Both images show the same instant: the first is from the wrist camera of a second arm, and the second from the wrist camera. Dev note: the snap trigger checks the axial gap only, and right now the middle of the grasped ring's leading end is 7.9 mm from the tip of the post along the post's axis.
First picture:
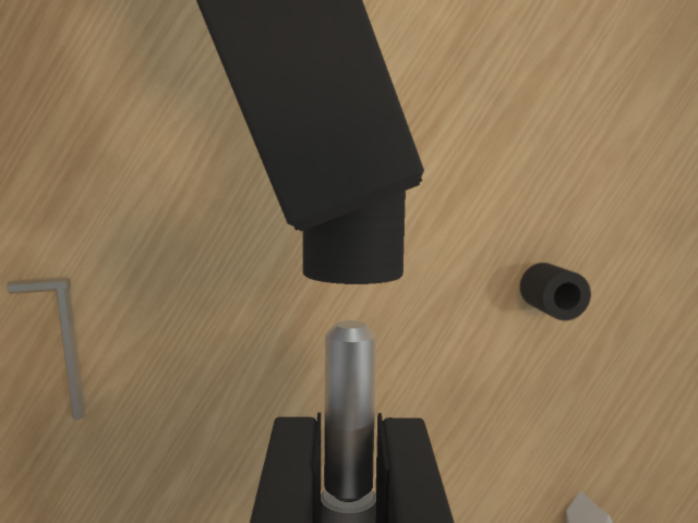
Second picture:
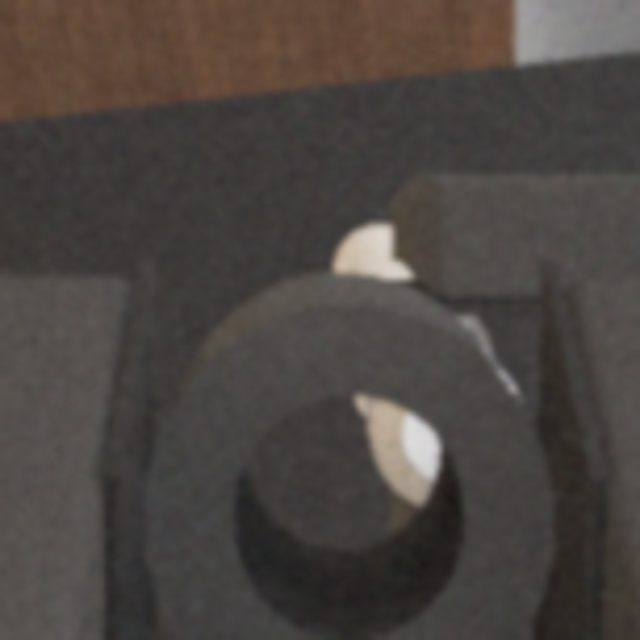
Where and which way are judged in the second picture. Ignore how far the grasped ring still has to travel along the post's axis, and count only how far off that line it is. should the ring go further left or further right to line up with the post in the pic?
further right
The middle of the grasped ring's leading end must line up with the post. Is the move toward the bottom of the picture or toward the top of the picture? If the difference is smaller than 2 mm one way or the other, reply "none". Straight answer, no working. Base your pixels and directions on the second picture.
none
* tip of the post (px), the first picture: (351, 324)
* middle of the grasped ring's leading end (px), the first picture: (352, 274)
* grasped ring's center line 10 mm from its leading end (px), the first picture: (353, 221)
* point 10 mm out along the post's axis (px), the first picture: (351, 269)
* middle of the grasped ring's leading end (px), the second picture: (341, 447)
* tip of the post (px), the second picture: (450, 434)
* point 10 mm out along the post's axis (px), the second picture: (461, 460)
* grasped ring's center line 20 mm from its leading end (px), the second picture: (348, 510)
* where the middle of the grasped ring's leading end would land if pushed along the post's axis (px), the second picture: (339, 427)
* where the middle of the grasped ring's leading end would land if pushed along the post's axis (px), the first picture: (352, 315)
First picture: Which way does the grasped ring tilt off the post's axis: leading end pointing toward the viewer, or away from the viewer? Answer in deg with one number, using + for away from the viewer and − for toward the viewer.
0
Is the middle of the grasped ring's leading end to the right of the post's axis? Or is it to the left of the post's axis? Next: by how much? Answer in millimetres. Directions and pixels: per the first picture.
0 mm
